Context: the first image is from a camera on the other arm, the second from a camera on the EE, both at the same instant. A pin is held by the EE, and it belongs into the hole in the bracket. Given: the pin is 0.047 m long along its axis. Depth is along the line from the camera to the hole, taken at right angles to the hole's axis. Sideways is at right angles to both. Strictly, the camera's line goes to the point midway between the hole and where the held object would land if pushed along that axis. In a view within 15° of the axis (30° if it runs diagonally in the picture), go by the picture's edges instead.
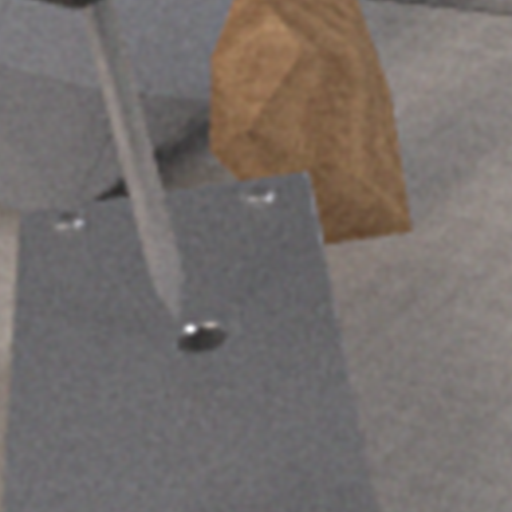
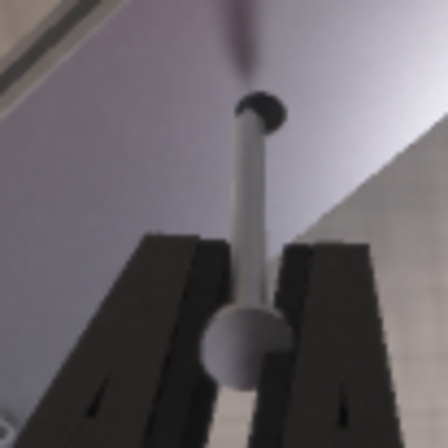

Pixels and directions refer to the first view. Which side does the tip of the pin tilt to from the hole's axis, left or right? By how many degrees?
Right, 1°
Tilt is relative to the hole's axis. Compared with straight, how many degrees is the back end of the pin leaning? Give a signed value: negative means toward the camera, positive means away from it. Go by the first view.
+13°
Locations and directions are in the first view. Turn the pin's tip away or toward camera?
away
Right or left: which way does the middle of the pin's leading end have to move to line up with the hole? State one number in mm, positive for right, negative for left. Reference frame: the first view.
2
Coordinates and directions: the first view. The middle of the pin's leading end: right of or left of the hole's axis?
Left
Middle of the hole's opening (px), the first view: [202, 338]
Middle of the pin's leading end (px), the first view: [178, 321]
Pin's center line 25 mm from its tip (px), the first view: [111, 59]
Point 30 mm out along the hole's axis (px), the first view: [136, 42]
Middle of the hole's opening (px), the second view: [260, 114]
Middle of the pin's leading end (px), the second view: [248, 110]
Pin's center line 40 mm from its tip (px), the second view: [248, 301]
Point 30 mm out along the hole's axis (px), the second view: [218, 303]
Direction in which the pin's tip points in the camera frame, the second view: [-0.12, -0.26, 0.96]
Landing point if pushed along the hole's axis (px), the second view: [251, 100]
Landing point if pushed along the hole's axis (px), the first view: [182, 338]
